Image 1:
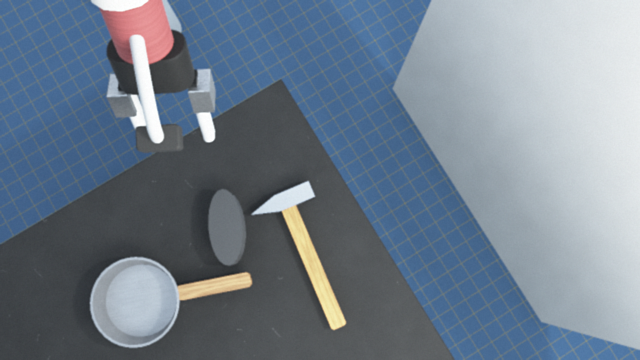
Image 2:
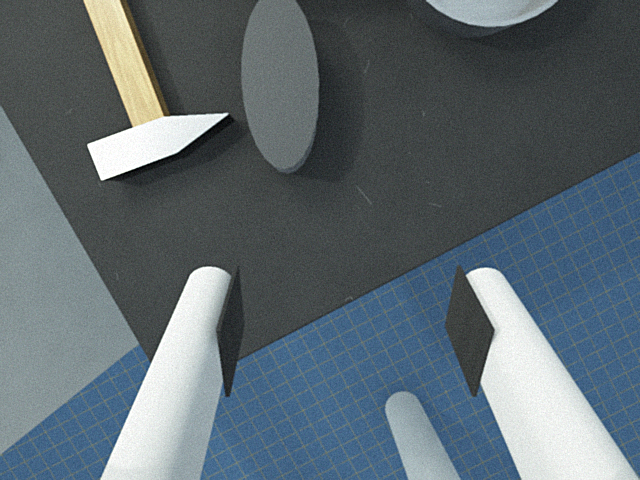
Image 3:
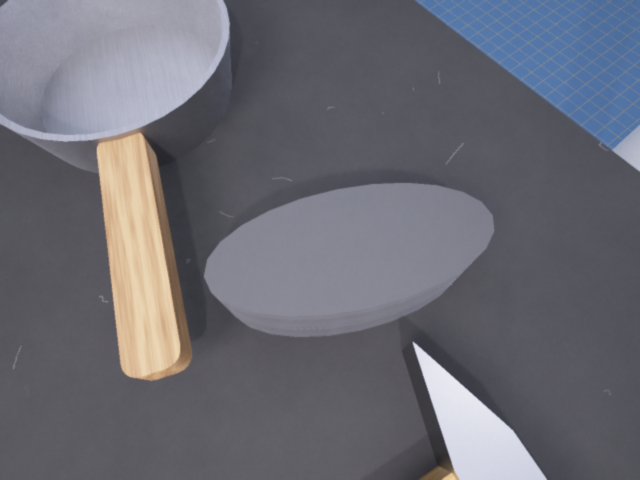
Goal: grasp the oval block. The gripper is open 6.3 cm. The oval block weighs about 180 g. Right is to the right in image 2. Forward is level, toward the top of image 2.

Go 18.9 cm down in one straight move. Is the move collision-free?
Yes.
